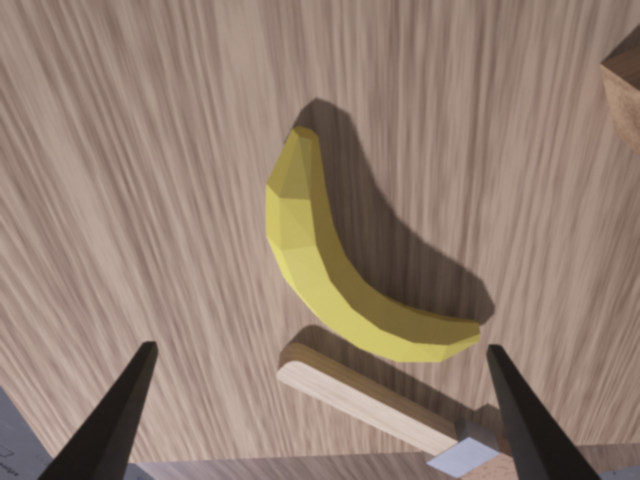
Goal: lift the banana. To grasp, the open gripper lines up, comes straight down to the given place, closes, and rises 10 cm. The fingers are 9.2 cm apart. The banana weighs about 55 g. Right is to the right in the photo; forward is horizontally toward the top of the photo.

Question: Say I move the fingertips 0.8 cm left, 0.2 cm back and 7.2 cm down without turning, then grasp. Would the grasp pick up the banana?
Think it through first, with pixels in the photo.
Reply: Open fingertips: (186, 212) and (418, 214)
Their height above the table: 0.8 cm
Way in: clear.
The fingers overlap it by 1.5 cm from their tips.
Width at the pads: 2.6 cm
Once gripped, the pads press on it about 5° from head-on.
Weight: about 55 g
Center of mass: (353, 286), 4.1 cm horizontally from the middle of where it's gripped
The pads can hold that.
Answer: Yes.
